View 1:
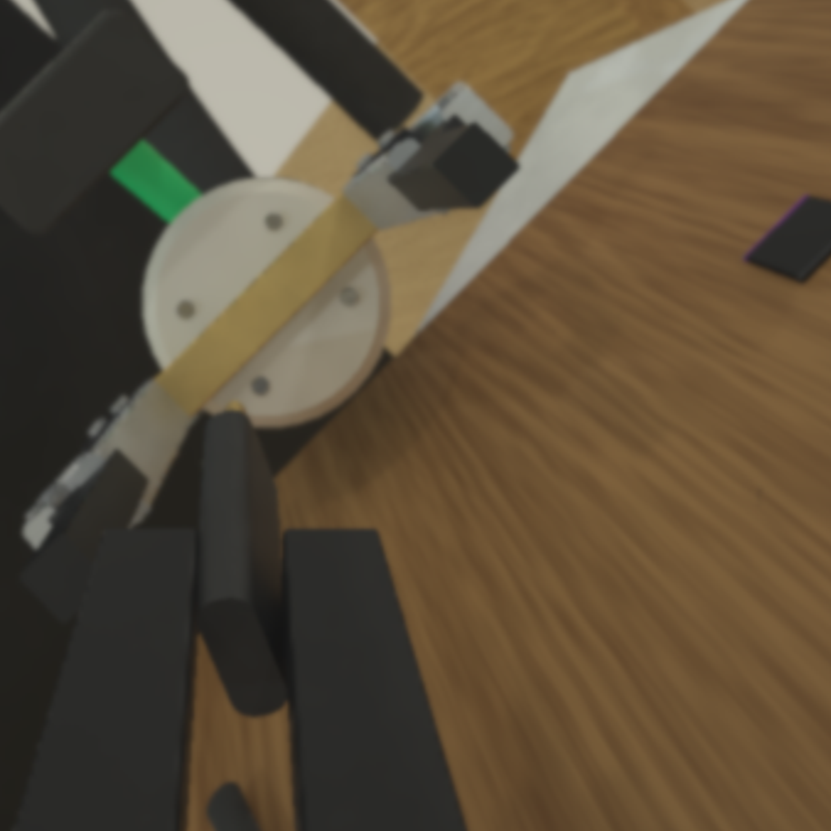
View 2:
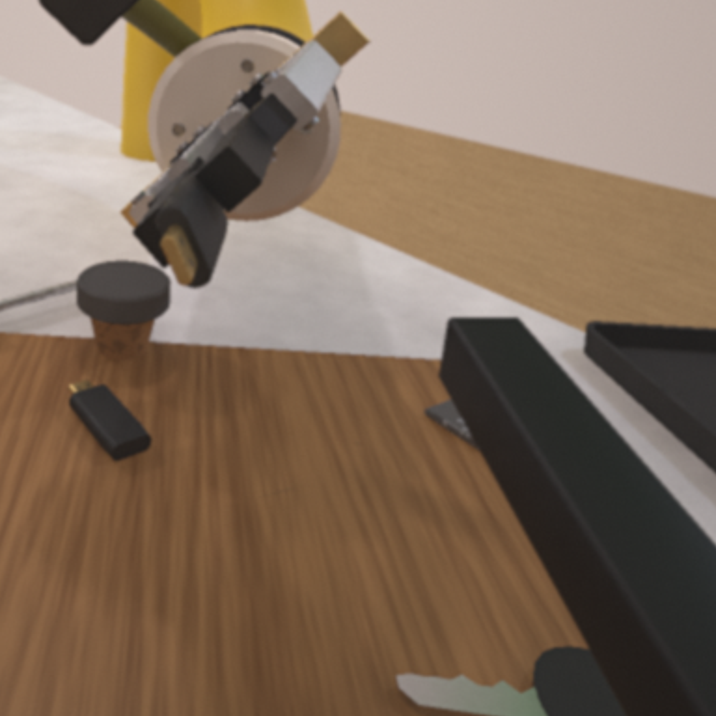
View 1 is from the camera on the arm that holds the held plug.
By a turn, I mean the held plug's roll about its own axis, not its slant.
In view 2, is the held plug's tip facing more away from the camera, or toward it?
Toward

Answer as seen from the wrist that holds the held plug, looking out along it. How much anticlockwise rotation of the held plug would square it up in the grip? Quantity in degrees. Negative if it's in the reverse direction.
-19

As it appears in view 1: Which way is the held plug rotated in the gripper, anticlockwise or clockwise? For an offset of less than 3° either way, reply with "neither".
Anticlockwise

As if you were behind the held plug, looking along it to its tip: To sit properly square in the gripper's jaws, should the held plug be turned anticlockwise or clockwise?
Clockwise
